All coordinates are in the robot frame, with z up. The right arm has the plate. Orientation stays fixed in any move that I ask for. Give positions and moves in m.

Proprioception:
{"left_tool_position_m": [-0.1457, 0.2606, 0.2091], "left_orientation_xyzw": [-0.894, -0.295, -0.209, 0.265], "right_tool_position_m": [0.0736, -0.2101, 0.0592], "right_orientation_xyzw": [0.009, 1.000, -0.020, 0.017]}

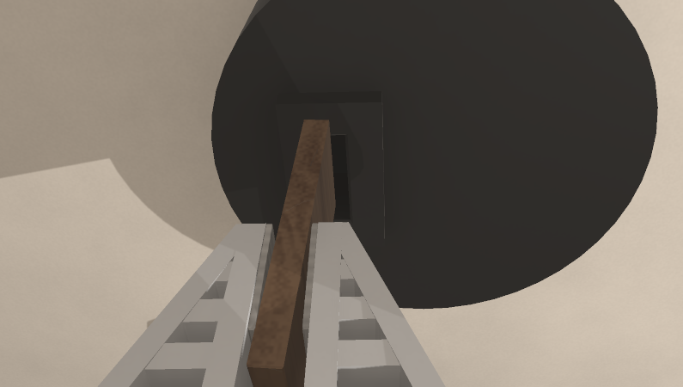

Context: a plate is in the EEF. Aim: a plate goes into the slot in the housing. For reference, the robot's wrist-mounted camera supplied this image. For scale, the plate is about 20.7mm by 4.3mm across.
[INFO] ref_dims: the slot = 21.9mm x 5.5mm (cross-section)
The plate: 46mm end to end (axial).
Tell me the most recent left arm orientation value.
[-0.894, -0.295, -0.209, 0.265]
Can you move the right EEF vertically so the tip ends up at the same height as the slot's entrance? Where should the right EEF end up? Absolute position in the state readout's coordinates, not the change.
[0.0736, -0.2101, 0.0485]
